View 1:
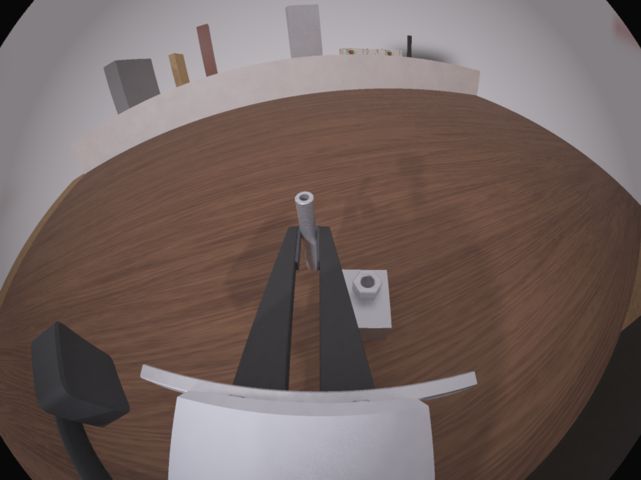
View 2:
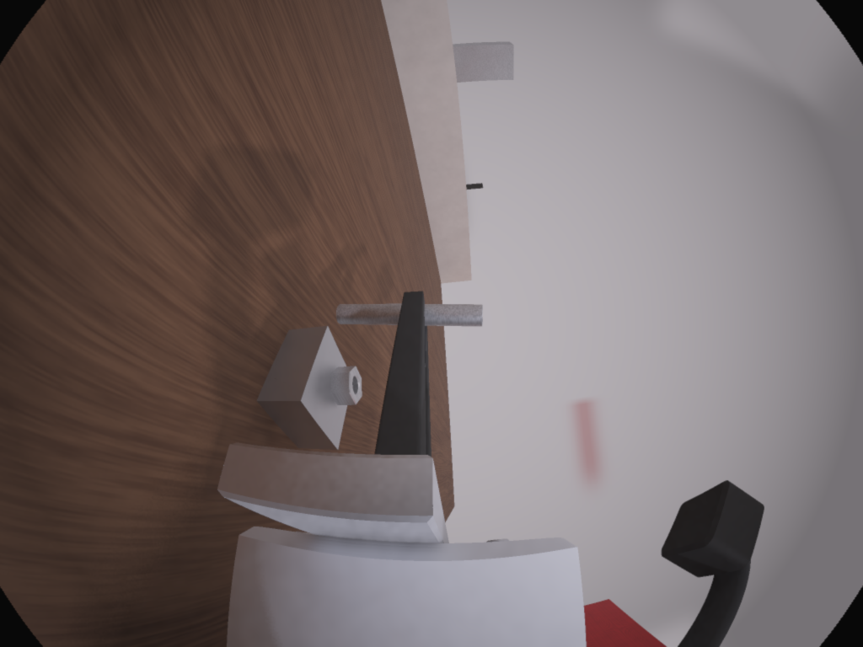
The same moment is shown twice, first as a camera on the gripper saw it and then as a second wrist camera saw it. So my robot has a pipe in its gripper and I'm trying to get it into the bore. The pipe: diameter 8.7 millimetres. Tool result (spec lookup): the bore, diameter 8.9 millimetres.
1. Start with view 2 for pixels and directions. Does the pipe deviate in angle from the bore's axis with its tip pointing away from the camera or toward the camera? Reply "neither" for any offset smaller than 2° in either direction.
Away
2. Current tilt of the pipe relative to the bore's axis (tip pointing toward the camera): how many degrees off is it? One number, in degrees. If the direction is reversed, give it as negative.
-4
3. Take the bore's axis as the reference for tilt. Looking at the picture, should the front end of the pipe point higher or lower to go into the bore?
lower
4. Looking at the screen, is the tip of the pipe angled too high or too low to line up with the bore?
Too high
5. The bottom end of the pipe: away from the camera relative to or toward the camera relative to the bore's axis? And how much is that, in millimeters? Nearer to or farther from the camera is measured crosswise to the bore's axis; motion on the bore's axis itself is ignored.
Toward, 16.9 mm
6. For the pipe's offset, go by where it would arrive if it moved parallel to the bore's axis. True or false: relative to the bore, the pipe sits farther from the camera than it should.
False
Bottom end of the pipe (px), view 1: (313, 265)
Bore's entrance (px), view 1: (367, 281)
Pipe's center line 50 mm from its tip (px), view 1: (306, 213)
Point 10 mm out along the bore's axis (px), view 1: (369, 272)
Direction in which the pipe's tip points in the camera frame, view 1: [0.05, 0.59, 0.80]
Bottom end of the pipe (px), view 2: (340, 314)
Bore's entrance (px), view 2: (356, 385)
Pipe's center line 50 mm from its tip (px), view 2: (456, 315)
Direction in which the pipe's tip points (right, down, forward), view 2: [-0.98, -0.02, 0.17]
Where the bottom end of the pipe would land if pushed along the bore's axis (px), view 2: (336, 314)
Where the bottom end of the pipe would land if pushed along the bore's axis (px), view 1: (313, 266)
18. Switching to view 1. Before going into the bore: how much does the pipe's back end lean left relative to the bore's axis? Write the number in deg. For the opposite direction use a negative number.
-2
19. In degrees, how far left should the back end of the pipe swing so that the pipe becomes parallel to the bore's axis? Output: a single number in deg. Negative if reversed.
2
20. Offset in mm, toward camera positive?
-12.7 mm
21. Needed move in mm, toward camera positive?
12.7 mm
